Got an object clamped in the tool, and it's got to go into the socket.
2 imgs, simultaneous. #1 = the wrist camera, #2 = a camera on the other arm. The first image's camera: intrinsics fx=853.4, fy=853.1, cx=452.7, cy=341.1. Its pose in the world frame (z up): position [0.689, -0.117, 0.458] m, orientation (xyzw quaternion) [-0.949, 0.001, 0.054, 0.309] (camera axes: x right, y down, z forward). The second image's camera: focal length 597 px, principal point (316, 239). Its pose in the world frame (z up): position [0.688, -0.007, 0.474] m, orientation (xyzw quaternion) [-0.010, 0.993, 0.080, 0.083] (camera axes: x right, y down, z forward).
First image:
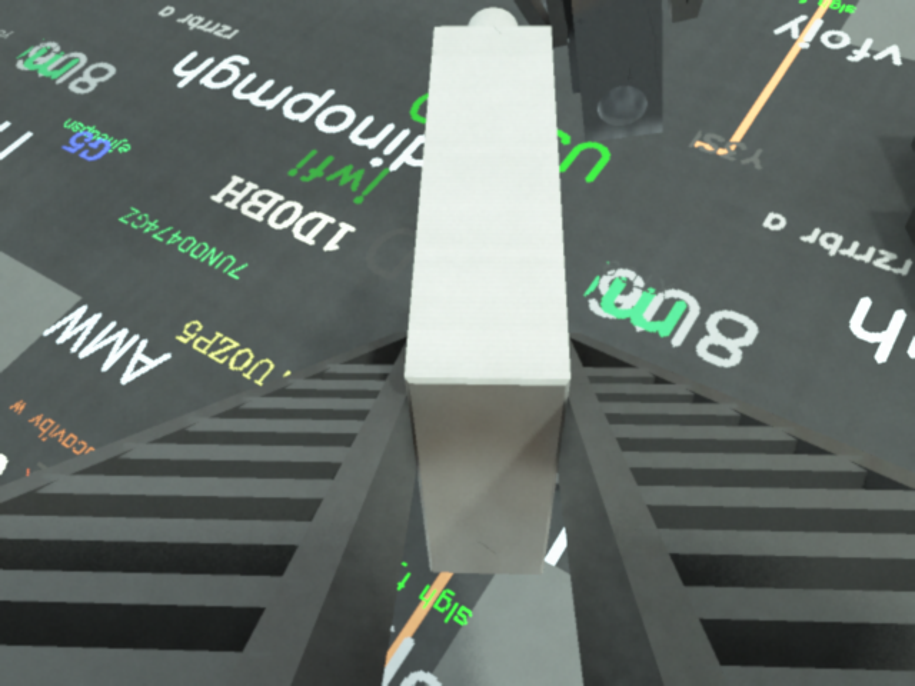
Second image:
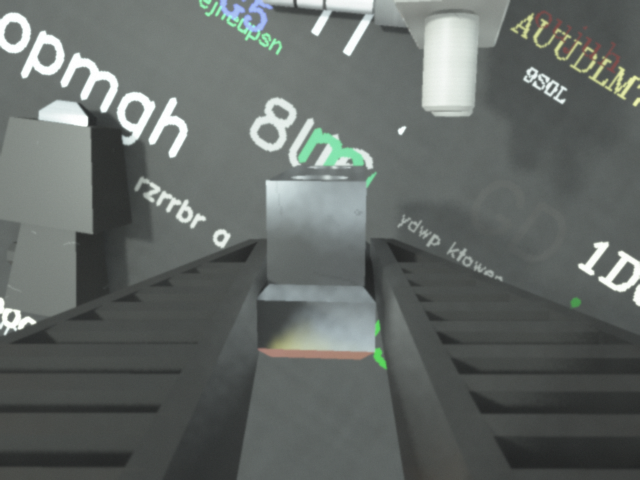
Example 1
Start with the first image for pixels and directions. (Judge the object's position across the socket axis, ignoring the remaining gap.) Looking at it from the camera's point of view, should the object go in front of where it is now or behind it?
front
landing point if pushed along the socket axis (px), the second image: (447, 172)
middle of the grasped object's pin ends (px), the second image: (449, 114)
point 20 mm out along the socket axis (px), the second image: (325, 42)
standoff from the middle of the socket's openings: 9.2 mm
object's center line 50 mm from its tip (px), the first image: (488, 373)
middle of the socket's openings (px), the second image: (324, 171)
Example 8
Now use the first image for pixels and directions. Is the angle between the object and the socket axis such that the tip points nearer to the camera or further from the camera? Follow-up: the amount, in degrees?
0 degrees
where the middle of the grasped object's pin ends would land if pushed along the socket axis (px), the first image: (492, 66)
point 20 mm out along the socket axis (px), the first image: (630, 123)
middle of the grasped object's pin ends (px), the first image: (492, 103)
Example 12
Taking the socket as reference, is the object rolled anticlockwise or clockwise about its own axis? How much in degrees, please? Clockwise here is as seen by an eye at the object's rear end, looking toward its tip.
clockwise, 10 degrees
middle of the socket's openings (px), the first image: (618, 39)
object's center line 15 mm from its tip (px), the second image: (454, 15)
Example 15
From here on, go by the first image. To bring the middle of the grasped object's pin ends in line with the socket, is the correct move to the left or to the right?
right
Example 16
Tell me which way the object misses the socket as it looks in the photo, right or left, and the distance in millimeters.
Left, 19.7 millimeters
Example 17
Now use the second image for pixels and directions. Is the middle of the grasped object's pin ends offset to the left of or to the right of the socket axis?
right
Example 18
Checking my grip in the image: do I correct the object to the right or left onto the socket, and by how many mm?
Left, 19.7 mm
